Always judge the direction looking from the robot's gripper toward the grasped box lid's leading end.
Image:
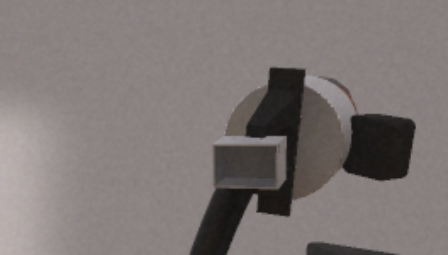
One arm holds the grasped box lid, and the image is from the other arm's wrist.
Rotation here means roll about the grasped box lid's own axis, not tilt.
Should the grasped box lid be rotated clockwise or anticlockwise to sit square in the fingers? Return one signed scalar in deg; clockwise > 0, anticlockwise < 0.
-5
